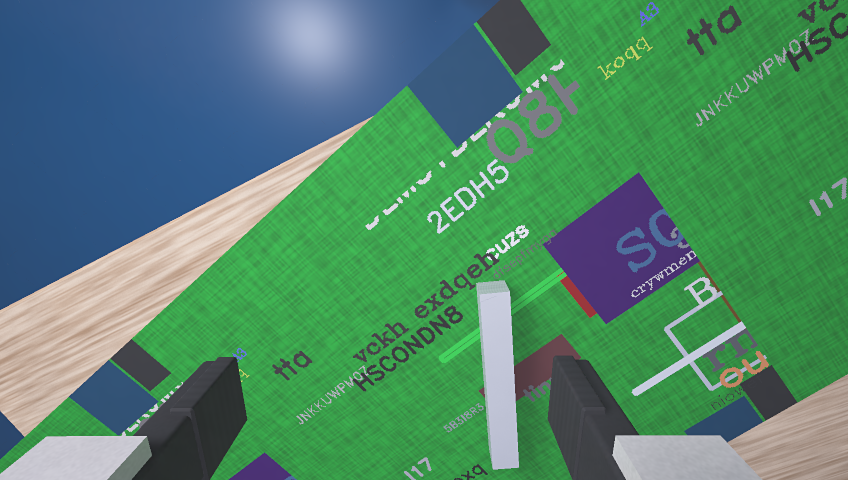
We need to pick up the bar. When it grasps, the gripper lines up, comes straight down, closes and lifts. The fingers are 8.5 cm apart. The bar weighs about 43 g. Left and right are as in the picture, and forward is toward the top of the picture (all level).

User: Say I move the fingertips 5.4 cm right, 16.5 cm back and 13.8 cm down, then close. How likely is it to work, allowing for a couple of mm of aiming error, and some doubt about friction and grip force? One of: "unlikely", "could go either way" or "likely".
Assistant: likely
